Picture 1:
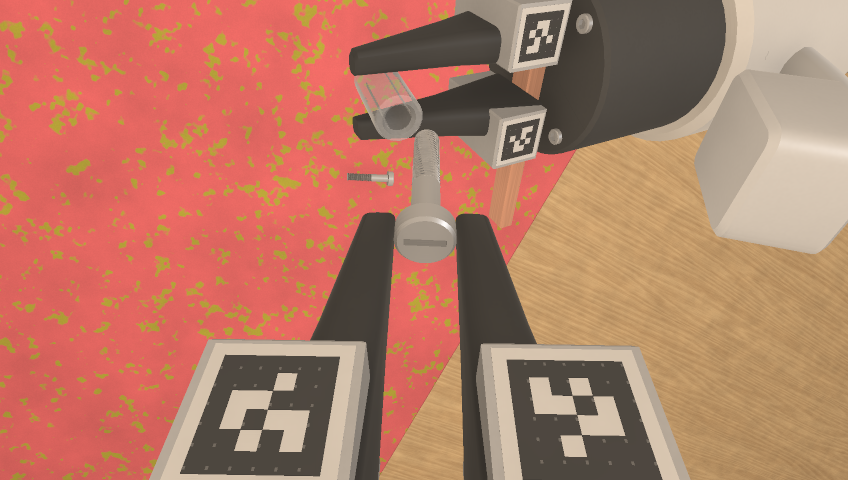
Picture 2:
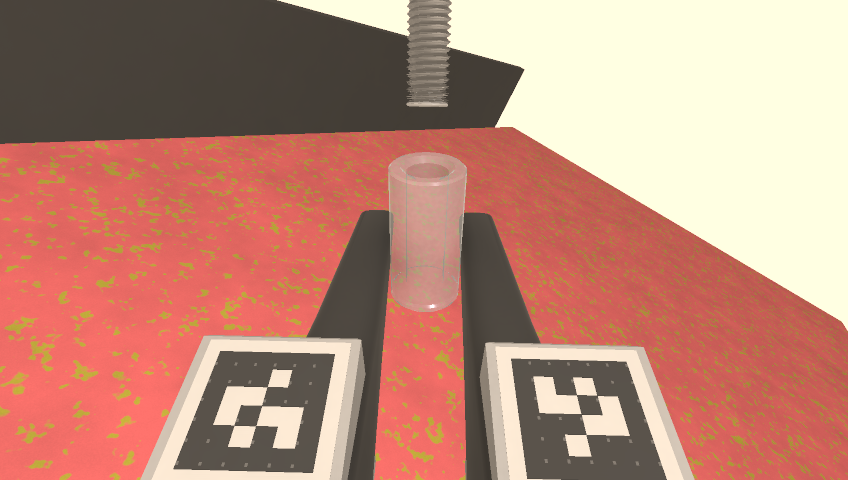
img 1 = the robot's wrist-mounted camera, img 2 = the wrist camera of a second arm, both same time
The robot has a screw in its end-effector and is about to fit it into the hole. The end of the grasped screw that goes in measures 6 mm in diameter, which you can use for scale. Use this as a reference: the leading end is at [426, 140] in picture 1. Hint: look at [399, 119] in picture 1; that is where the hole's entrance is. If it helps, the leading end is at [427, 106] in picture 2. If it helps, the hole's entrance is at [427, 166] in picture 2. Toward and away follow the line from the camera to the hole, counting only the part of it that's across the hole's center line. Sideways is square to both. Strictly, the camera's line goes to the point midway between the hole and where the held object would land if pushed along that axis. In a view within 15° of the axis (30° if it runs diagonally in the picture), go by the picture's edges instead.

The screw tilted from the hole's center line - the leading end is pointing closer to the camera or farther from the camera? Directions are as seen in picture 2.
closer
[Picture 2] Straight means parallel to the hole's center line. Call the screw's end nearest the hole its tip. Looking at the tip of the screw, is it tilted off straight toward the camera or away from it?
Toward
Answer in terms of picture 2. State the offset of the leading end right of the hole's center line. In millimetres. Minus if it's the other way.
-0.3
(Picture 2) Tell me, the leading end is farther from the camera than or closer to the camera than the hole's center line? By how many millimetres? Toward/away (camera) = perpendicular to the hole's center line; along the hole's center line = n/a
closer, 3.7 mm
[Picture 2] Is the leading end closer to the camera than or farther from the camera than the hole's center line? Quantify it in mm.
closer, 3.7 mm
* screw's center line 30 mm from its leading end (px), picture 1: [425, 221]
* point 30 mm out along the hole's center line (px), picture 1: [438, 188]
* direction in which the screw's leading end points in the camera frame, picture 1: [0.01, -0.67, 0.74]
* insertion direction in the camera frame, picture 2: [-0.02, 0.84, 0.54]
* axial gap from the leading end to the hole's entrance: 10.6 mm
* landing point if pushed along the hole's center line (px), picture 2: [425, 176]
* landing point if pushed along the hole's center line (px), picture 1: [413, 118]
